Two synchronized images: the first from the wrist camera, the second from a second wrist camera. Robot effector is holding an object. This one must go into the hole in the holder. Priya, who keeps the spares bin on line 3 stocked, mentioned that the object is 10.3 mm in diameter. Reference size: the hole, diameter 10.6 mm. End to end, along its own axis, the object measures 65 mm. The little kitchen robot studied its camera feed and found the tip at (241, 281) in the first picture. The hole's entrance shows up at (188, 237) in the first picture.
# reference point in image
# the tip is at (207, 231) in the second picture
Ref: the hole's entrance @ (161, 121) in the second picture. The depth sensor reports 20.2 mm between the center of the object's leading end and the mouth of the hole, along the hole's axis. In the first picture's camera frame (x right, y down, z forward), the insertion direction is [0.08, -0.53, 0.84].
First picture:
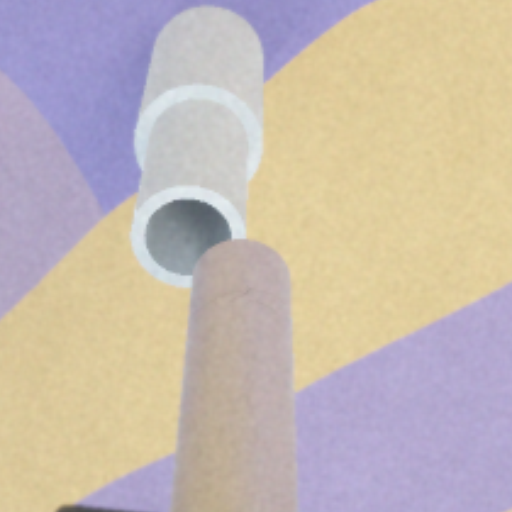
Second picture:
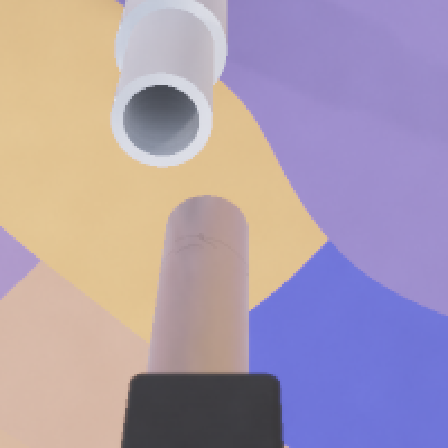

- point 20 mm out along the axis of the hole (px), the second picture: (151, 189)
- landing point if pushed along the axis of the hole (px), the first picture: (243, 195)
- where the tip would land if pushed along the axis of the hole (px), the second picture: (209, 159)

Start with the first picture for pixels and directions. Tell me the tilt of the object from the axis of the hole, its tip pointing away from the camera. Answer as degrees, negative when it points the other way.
-1
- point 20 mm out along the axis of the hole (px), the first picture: (178, 326)

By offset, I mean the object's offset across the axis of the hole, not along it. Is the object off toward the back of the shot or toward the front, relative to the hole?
Toward the front

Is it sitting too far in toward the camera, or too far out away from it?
Too far in toward the camera
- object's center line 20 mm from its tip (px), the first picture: (237, 396)

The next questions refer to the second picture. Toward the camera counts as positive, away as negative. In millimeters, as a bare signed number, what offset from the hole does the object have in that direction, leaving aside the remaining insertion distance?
-5

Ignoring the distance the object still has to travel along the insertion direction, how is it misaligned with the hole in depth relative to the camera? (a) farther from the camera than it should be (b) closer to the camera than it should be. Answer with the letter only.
a
